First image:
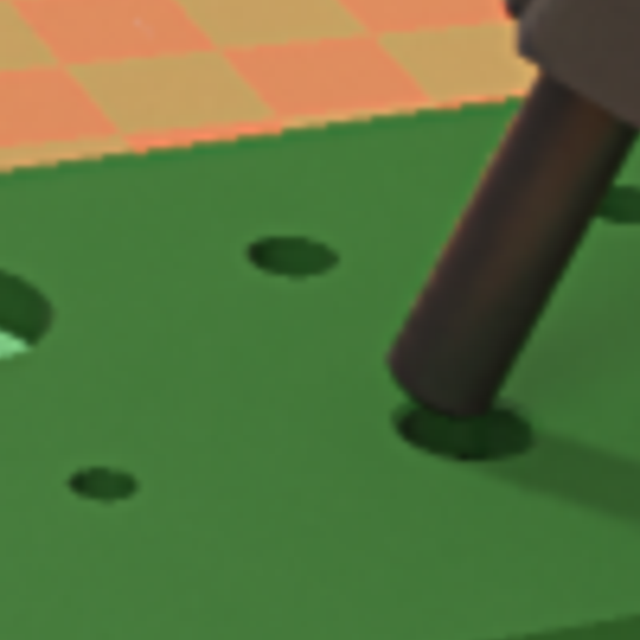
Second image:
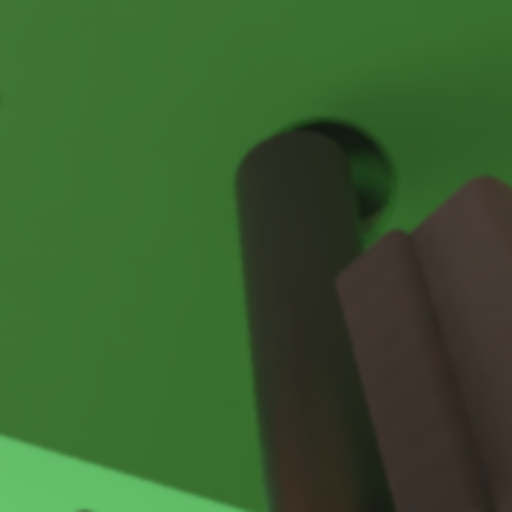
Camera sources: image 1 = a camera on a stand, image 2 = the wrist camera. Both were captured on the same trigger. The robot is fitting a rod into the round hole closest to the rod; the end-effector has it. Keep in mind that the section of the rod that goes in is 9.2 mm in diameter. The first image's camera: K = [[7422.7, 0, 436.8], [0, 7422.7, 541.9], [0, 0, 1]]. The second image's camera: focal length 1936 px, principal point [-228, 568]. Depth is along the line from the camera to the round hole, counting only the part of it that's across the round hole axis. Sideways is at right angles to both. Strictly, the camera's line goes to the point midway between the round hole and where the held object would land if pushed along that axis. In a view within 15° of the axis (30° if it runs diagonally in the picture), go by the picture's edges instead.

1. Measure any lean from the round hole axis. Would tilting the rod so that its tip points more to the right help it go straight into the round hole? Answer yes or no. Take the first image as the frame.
yes
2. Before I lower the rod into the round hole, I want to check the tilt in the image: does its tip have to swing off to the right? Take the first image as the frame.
Yes
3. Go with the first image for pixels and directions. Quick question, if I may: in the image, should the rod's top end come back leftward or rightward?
It should come back 21° leftward.
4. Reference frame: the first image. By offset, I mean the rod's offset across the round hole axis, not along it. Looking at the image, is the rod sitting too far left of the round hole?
Yes
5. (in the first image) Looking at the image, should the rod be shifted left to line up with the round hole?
No
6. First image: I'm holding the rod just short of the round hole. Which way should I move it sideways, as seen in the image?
Right.
